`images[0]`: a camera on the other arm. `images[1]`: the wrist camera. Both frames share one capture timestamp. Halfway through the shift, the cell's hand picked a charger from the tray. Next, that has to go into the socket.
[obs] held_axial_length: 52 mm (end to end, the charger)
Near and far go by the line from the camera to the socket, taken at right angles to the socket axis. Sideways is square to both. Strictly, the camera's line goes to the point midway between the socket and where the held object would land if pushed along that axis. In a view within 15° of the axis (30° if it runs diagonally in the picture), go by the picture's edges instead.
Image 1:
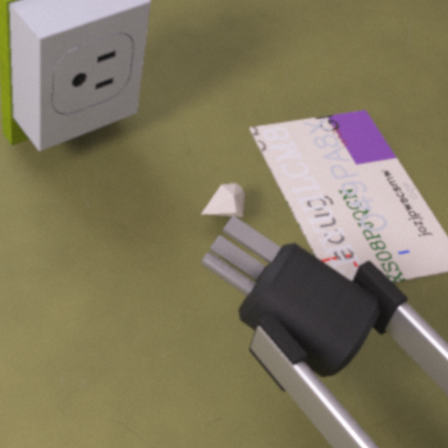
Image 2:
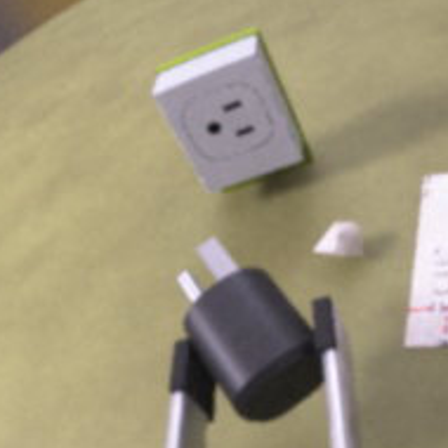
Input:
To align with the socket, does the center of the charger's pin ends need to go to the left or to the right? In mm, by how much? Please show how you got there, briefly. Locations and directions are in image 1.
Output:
Tip at (212, 244), socket at (93, 74)
Gap along the axis ≈ 82.4 mm
Pushed straight in, it lands at (78, 84)
Its miss has a component of 17.9 px to the left
Scale that way ≈ 2.79 px/mm
Offset = 17.9 / 2.79 = 6.4 mm
=> right, 6.4 mm

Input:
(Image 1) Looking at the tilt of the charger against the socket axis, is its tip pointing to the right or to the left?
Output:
left

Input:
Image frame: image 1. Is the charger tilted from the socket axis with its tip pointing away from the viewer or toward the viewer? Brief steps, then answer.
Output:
If it were straight, the charger would be seen about 65° from end-on
It's seen about 90° from end-on
Its back end leans 90 - 65 = 25° away from the viewer, so its tip points toward the viewer
=> toward

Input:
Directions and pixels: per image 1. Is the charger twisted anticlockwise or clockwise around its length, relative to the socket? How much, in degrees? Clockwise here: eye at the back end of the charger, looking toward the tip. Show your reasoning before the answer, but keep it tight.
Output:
Across its tip, its midline runs from (200, 262) to (225, 226)
Matched to the socket, that would run from (200, 262) to (225, 226)
So it's rolled about 0°
=> 0 degrees

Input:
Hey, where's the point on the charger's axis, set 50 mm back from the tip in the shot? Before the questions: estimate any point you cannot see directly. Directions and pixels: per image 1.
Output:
(350, 338)

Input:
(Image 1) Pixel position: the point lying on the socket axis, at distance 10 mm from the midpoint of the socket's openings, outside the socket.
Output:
(107, 91)

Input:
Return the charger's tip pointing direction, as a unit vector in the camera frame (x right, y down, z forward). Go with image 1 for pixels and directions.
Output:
[-0.81, -0.57, 0.13]

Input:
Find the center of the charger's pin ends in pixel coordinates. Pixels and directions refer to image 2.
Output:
(200, 265)

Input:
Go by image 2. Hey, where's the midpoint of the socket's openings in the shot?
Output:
(227, 123)

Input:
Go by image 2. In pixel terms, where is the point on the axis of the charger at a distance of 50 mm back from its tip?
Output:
(285, 385)

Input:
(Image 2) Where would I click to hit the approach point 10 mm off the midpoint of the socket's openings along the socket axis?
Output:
(226, 135)

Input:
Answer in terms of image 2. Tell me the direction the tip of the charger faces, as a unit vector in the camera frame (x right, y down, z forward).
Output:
[-0.54, -0.66, 0.52]

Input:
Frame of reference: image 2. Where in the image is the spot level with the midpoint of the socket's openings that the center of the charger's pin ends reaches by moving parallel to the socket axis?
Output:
(215, 132)

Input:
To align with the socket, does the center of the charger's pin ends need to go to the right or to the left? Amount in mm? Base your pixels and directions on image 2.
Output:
right, 4.4 mm

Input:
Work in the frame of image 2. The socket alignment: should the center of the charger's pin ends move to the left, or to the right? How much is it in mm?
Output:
right, 4.4 mm
